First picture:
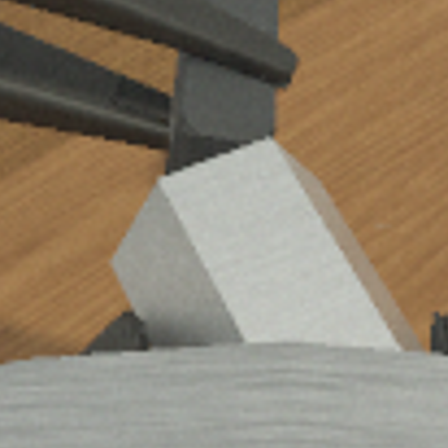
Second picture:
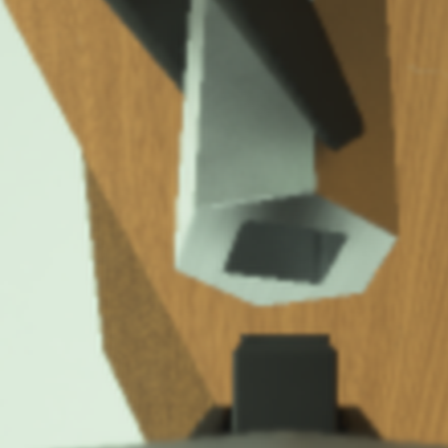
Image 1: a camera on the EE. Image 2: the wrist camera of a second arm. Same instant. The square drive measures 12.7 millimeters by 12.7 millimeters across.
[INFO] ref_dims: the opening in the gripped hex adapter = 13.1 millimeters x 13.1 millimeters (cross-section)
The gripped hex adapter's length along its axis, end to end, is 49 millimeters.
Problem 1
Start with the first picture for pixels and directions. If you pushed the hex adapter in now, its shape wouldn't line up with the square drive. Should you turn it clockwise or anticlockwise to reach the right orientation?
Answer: Turn it clockwise.
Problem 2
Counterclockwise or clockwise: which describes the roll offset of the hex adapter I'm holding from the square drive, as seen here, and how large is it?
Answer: Counterclockwise, 14°.
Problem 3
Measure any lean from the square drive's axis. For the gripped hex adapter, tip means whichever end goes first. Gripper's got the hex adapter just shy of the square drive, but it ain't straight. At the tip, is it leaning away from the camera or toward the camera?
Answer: Toward
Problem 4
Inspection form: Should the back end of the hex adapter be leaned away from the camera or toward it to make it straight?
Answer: The back end should be leaned 5° toward the camera.
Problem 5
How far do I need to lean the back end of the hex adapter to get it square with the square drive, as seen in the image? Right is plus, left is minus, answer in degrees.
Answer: -28°
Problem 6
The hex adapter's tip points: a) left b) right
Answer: a
